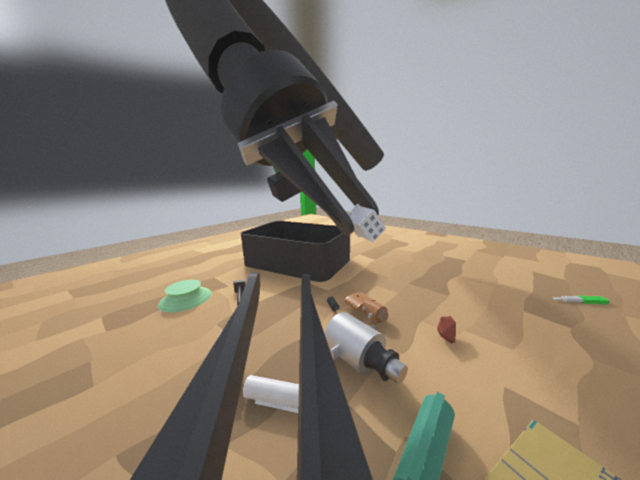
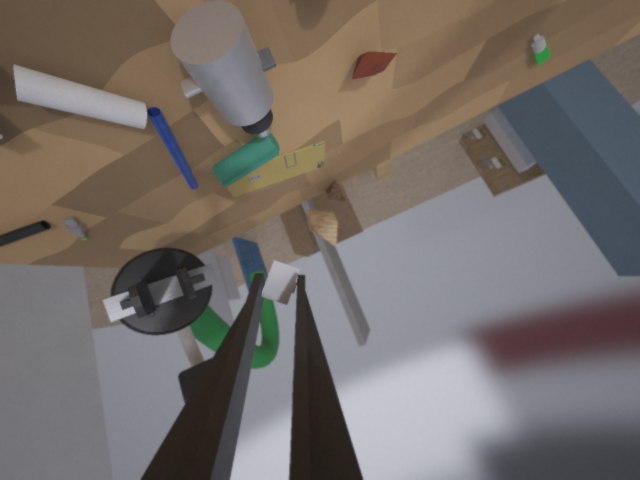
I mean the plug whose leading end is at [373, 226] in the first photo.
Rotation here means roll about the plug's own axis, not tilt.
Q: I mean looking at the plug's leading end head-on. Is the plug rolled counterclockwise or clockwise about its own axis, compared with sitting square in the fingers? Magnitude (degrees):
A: Counterclockwise, 16°
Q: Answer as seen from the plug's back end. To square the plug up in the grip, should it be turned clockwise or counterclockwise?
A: Counterclockwise
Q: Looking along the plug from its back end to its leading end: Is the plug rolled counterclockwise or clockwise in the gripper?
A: Clockwise
